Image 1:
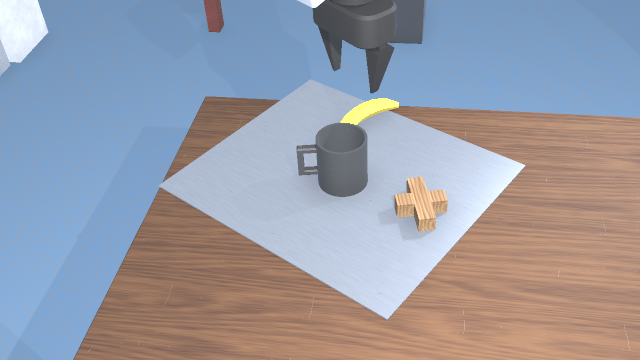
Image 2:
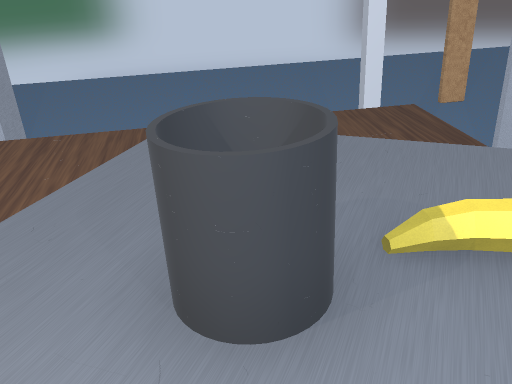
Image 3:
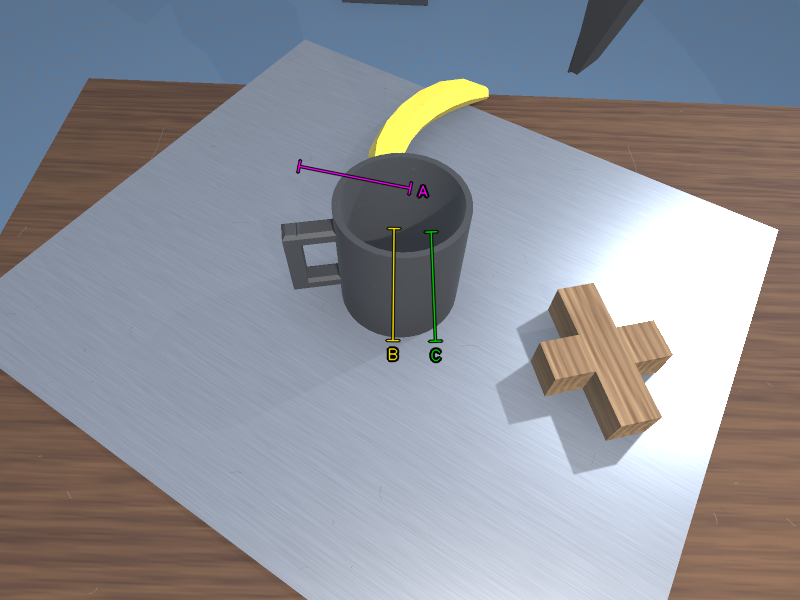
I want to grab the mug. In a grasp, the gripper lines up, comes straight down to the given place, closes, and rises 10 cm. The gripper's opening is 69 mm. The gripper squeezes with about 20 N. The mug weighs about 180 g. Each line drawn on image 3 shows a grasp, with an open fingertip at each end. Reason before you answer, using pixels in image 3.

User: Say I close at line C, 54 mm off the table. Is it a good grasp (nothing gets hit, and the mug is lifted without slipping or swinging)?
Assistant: Open fingertips: [435, 341] and [431, 231]
Way in: clear.
The fingers overlap it by 25 mm from their tips.
Width at the pads: 9 mm
Once gripped, the pads press on it head-on.
Weight: about 180 g
Center of mass: [390, 256], 37 mm horizontally from the middle of where it's gripped
The pads can hold that.
Answer: Yes.
